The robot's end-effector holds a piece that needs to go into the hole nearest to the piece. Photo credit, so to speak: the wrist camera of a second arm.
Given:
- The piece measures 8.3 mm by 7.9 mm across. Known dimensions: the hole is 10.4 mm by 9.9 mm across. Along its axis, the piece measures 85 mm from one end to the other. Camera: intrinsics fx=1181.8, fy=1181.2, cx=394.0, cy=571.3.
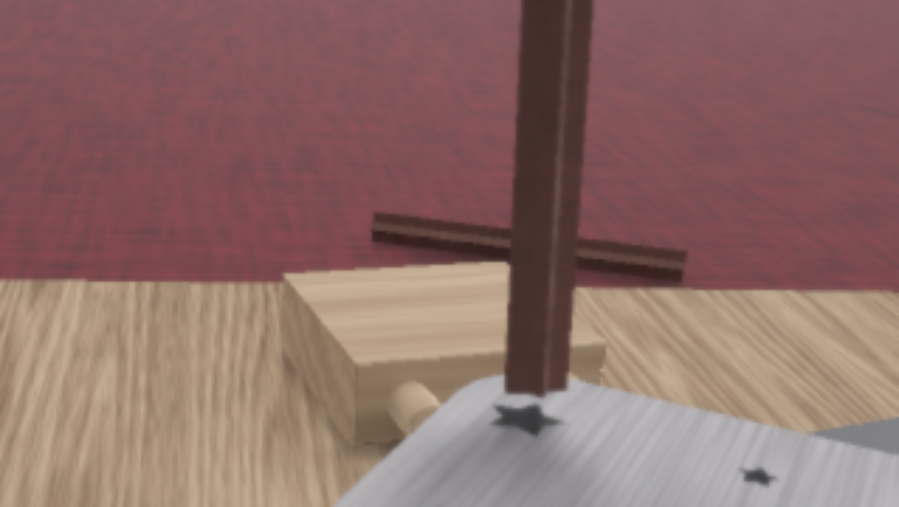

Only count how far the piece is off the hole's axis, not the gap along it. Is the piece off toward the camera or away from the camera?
away from the camera

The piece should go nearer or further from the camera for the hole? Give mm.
Nearer, 1.4 mm.

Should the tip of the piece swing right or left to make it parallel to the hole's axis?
Left

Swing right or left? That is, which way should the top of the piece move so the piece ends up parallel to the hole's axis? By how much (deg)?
Right, 4 deg

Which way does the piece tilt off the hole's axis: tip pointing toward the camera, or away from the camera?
Toward

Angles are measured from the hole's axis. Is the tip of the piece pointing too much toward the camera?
Yes
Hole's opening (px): [524, 418]
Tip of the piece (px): [532, 389]
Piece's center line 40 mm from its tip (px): [551, 43]
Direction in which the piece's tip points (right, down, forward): [-0.01, 0.91, 0.42]
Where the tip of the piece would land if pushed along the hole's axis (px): [529, 414]
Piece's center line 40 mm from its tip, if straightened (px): [579, 49]
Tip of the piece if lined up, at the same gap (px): [527, 393]
